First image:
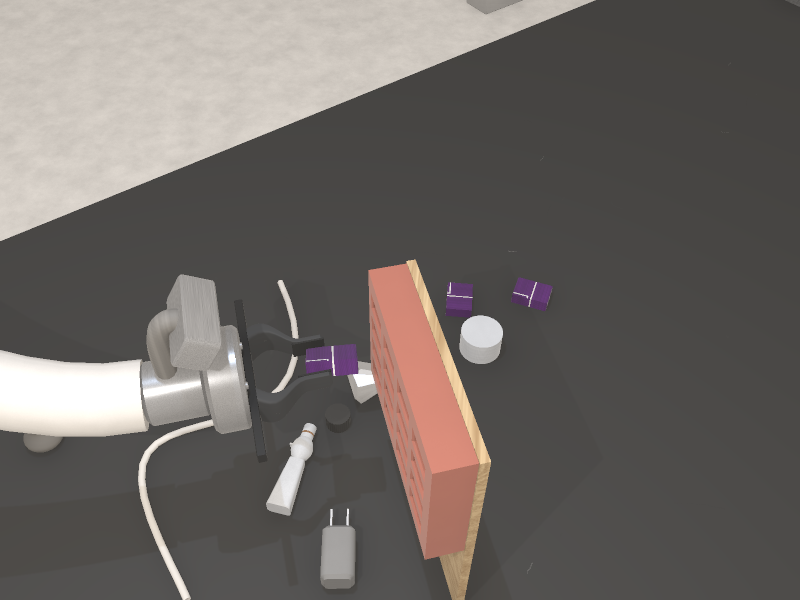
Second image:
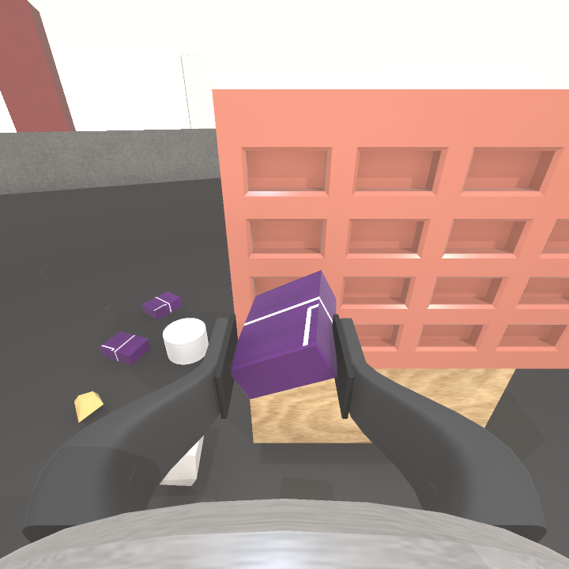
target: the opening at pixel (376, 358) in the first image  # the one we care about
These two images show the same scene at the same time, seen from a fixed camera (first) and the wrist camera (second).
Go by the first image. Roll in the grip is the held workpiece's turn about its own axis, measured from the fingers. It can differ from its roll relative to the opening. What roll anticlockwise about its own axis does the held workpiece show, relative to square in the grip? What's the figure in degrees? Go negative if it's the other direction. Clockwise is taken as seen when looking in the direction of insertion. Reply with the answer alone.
28
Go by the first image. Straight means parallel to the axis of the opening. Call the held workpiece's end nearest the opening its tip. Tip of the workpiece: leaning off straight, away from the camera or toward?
Toward
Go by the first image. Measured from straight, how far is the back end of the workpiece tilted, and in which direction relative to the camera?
6°, away from the camera
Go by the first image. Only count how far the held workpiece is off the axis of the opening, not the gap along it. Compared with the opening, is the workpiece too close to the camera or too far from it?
Too close
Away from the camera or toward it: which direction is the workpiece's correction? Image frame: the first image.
Away from the camera.
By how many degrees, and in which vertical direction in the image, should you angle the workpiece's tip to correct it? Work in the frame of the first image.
6° up
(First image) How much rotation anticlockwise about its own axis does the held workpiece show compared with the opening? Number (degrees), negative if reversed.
28
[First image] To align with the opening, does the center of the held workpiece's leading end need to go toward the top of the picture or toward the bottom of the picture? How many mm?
2.2 mm down
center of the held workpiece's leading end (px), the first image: (357, 358)
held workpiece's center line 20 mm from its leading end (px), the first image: (328, 361)
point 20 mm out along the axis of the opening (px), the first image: (348, 363)
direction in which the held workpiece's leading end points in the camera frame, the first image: [0.99, -0.08, 0.07]
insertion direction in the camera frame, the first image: [0.97, -0.18, 0.17]
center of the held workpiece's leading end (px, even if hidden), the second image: (295, 296)
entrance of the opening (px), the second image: (286, 293)
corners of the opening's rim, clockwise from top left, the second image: (253, 279), (319, 279), (317, 306), (254, 306)
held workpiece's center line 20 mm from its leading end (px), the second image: (287, 334)
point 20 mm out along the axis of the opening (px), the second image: (286, 324)
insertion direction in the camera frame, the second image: [0.00, -0.50, 0.86]
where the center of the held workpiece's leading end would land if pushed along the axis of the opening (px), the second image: (294, 276)
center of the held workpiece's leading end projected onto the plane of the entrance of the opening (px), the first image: (377, 354)
